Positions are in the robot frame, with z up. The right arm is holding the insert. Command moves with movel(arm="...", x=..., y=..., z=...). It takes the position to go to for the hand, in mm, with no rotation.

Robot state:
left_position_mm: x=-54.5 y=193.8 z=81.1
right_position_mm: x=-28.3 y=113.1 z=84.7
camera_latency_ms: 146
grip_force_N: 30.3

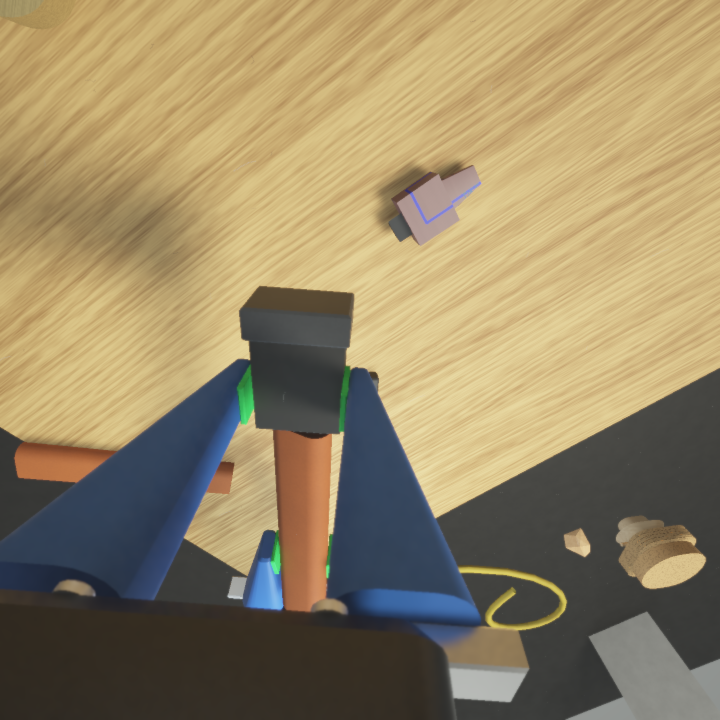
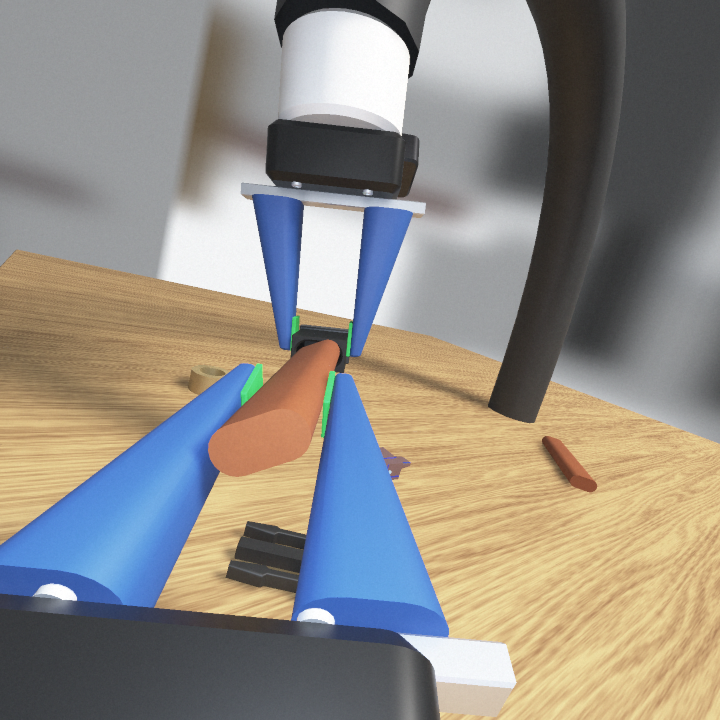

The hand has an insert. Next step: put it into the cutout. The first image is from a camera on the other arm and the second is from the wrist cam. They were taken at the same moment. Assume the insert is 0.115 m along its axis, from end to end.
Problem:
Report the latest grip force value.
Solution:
30.3 N
